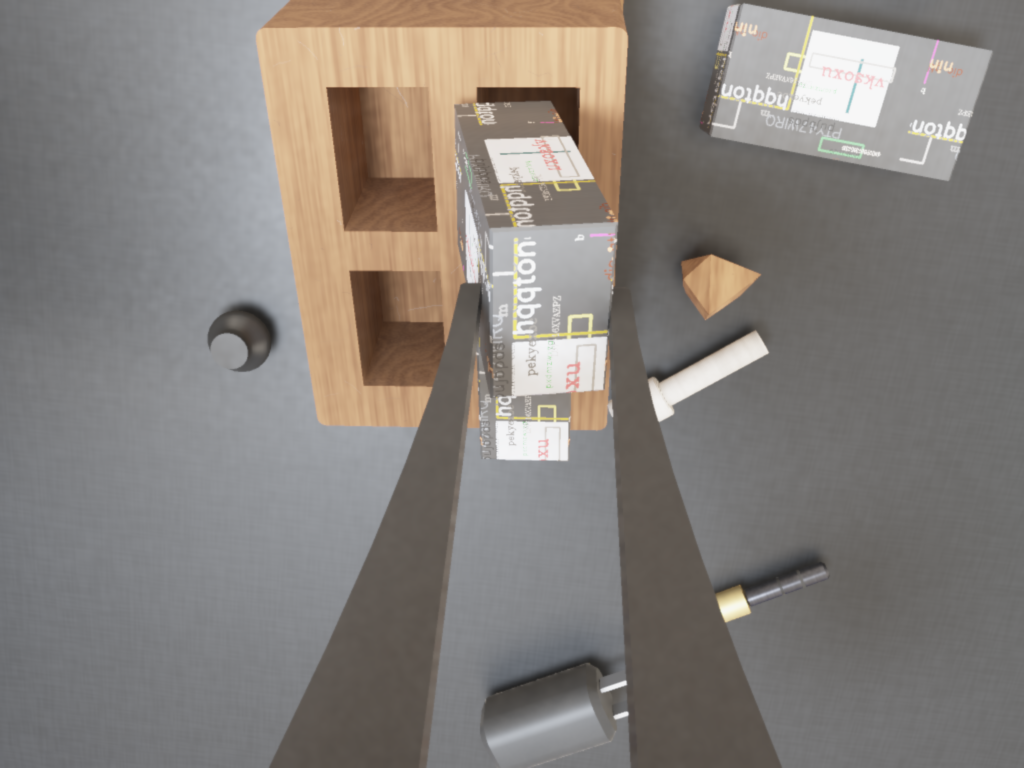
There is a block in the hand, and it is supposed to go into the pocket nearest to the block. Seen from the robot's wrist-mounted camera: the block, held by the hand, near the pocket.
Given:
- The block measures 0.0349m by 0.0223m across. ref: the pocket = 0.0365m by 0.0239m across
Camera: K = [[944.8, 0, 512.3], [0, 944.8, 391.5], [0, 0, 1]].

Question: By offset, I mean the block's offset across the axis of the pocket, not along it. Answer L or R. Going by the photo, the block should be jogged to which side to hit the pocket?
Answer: R
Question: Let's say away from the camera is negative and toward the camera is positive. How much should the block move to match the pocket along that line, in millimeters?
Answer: +2.6 mm
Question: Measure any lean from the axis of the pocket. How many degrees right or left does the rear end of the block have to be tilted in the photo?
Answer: 11° left.
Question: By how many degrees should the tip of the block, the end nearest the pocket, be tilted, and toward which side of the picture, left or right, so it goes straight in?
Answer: 11° to the right
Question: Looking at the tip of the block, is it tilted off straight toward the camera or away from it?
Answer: Away
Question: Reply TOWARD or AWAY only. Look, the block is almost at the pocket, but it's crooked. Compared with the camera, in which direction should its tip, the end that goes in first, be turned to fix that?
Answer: TOWARD
